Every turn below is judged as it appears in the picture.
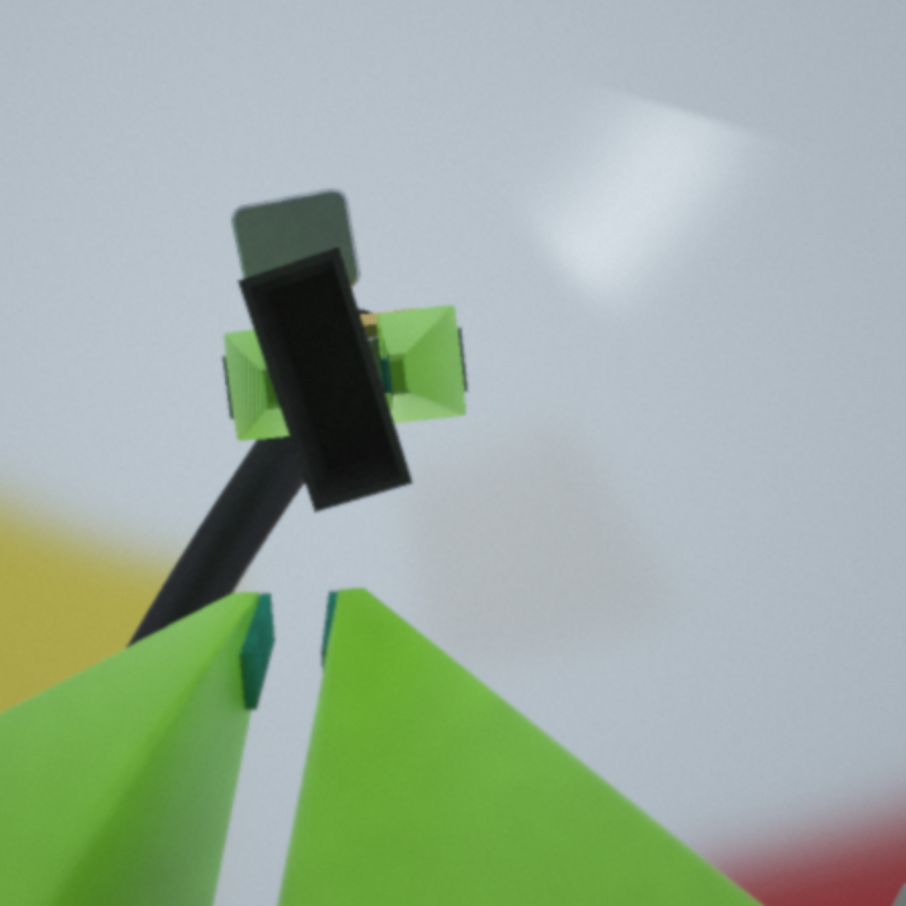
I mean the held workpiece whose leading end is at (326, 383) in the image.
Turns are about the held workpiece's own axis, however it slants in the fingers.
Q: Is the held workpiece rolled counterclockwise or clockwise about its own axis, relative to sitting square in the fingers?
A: Counterclockwise
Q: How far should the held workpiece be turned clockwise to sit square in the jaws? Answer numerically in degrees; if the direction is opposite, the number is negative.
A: 10.9
